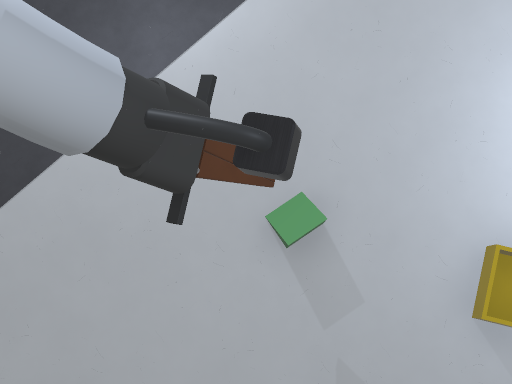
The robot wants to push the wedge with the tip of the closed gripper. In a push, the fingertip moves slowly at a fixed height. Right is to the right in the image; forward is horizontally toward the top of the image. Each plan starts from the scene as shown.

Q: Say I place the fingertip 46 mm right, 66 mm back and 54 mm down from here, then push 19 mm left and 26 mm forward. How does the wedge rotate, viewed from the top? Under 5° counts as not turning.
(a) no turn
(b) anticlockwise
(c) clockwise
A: c

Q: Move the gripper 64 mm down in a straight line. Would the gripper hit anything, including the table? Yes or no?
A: No

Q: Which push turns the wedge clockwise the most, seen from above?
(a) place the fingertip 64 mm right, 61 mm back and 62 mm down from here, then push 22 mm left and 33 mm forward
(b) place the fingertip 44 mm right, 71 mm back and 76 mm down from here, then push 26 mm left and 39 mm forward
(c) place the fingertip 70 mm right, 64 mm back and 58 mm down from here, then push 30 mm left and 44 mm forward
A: (b)
